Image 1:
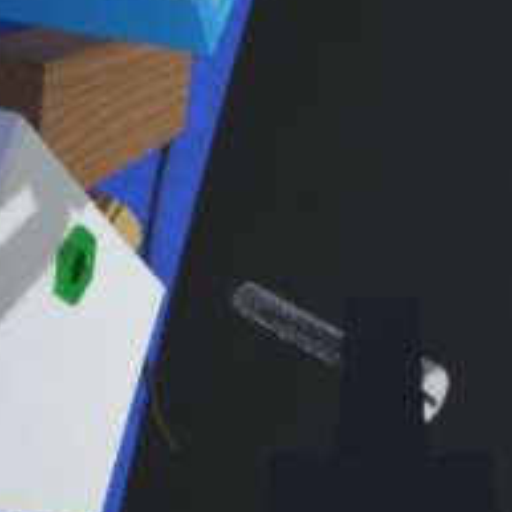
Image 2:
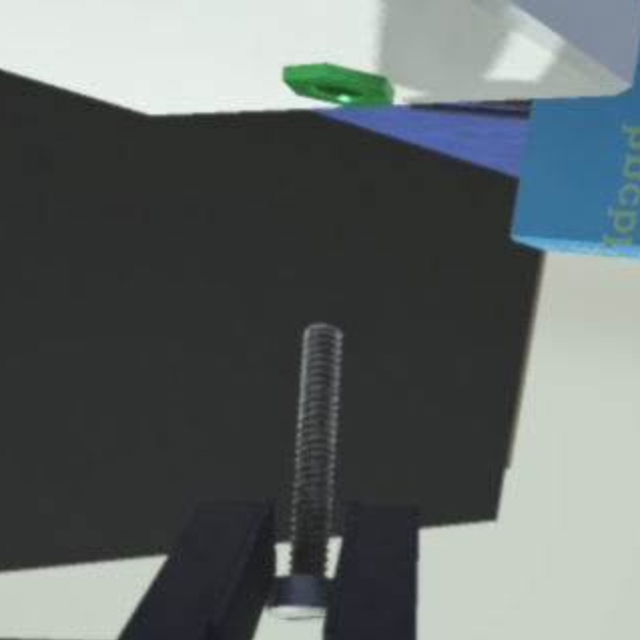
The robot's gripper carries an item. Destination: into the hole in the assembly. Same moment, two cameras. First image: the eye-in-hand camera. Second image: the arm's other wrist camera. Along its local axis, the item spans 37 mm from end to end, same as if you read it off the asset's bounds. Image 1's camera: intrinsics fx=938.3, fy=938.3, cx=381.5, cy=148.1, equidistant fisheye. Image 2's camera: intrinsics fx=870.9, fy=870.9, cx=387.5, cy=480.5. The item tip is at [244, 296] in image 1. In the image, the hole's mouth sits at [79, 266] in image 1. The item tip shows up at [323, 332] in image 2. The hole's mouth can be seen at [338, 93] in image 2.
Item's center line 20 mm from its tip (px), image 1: [336, 348]
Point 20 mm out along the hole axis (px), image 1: [189, 294]
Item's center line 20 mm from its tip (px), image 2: [314, 477]
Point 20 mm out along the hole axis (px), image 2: [319, 259]
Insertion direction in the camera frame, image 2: [0.14, -0.97, -0.20]
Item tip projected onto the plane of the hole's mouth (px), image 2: [351, 97]
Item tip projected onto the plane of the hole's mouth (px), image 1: [82, 256]

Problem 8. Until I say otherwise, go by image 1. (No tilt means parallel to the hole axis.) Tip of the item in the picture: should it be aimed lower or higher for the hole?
lower

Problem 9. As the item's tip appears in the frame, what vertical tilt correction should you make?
Tip tilted down

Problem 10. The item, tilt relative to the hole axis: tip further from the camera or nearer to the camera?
Further

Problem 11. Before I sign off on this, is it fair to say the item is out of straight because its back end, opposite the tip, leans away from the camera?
No

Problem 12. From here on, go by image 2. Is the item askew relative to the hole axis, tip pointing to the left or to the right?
Left
